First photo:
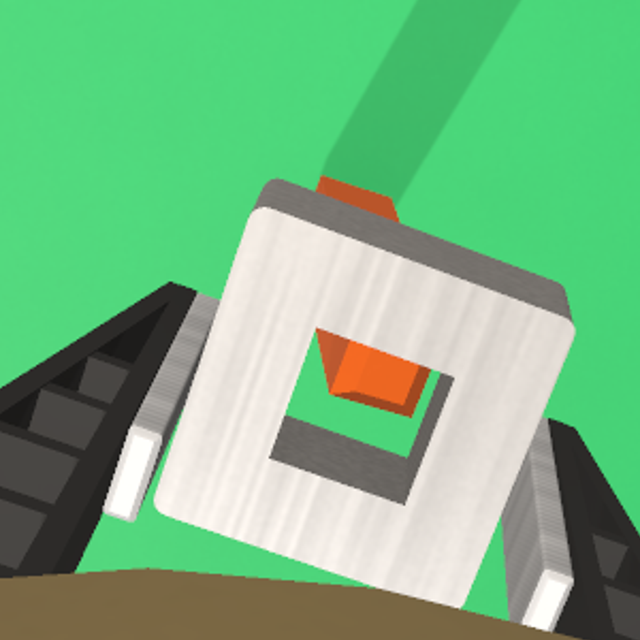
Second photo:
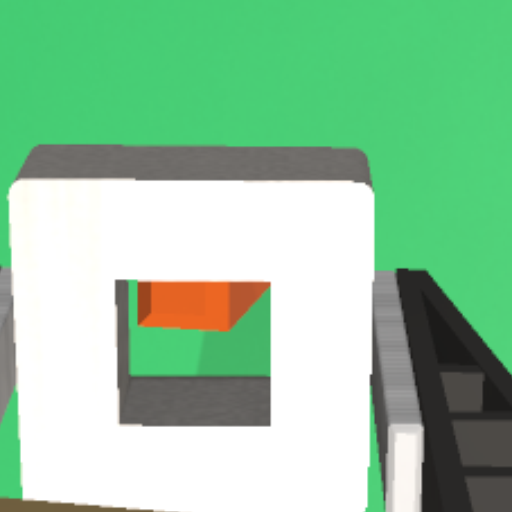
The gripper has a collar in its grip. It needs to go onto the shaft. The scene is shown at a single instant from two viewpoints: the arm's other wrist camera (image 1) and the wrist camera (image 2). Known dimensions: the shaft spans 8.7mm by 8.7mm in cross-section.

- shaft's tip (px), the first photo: [388, 375]
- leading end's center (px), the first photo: [367, 375]
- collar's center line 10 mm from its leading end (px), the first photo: [362, 408]
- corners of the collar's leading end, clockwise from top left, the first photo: [267, 172], [570, 286], [458, 561], [169, 461]
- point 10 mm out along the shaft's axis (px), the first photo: [400, 420]
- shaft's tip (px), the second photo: [178, 287]
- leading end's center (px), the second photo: [200, 308]
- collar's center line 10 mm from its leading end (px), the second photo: [195, 343]
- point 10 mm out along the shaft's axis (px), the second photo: [150, 311]
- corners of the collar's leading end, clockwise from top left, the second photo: [27, 143], [368, 146], [361, 462], [40, 460]
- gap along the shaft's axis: 3.9 mm
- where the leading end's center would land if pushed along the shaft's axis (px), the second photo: [209, 298]
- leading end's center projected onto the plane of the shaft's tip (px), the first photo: [362, 358]
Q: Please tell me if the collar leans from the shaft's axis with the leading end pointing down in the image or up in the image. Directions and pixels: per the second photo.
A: up
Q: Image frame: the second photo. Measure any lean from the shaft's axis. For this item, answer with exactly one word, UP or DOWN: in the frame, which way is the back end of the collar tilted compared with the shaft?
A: DOWN
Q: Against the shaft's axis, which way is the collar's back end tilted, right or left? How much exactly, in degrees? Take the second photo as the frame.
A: 10.5 degrees right
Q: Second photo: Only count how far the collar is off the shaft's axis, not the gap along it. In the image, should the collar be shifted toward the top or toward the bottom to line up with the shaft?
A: Toward the top
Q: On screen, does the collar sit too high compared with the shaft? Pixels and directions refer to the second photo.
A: No
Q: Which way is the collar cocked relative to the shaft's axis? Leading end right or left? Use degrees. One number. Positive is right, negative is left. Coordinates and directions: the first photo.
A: 6.3
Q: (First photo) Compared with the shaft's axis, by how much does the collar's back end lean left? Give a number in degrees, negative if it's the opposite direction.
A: 6.3
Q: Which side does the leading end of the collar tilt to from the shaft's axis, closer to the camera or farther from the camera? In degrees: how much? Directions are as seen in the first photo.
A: 9.6 degrees farther
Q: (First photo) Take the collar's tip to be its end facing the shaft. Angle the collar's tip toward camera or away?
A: toward
